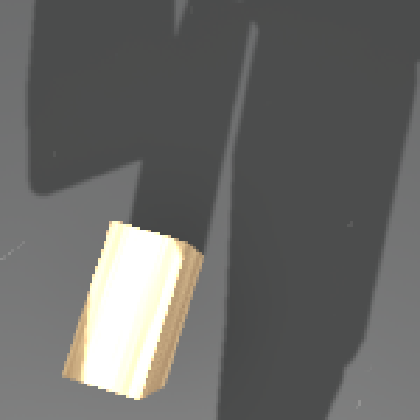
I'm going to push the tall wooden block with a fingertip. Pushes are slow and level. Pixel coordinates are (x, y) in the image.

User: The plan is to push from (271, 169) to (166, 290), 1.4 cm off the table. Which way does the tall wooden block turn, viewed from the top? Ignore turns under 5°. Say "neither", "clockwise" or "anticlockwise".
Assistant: neither
